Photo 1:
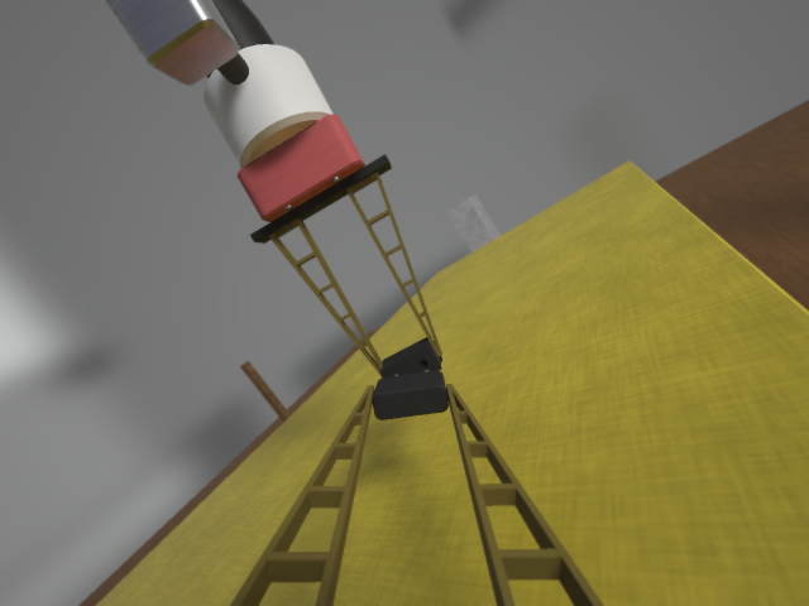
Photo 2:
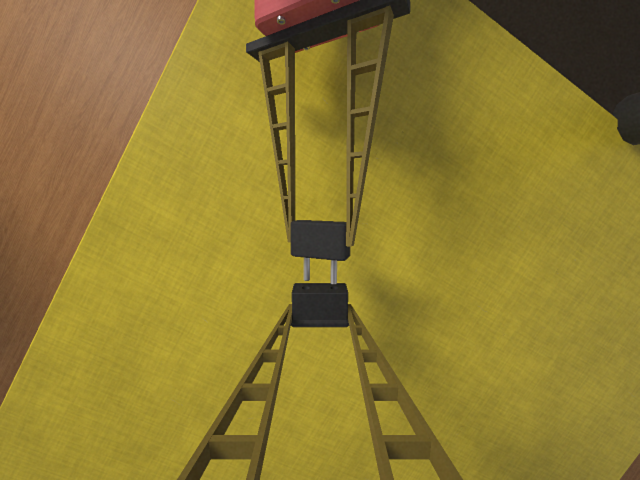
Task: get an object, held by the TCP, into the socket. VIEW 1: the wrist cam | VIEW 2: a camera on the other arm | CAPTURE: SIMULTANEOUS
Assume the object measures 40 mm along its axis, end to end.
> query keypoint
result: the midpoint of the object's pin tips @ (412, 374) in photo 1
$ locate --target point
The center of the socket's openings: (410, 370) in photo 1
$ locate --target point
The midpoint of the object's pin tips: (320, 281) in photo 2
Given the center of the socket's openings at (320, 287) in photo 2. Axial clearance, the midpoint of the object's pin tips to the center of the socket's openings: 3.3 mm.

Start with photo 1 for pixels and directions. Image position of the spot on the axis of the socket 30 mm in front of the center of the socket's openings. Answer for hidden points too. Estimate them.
(408, 387)
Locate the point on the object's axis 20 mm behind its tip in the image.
(411, 387)
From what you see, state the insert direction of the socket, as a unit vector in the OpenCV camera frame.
[0.06, -0.10, 0.99]
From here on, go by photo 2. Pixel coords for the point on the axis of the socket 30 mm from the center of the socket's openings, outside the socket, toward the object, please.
(320, 243)
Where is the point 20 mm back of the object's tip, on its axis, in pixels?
(320, 252)
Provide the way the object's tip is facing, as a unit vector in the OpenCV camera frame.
[-0.01, 0.98, 0.18]
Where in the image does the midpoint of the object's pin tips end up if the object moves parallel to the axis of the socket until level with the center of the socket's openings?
(320, 286)
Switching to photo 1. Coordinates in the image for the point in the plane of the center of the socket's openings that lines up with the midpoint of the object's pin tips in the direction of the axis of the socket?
(412, 373)
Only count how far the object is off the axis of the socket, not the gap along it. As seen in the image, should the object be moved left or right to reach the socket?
Left
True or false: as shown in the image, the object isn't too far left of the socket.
True
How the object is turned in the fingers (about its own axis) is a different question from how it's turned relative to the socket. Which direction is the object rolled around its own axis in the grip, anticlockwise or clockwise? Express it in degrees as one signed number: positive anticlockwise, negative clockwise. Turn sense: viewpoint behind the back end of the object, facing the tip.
8
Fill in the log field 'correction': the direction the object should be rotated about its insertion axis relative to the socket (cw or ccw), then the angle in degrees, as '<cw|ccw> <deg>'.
ccw 20
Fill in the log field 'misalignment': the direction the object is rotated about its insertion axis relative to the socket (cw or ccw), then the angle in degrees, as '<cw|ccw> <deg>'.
cw 20
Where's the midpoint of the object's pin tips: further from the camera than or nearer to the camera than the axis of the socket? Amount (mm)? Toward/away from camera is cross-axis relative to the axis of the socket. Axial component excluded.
1.7 mm further
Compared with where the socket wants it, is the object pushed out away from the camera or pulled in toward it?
Pushed out
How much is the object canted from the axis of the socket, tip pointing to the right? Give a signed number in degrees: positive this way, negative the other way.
-1
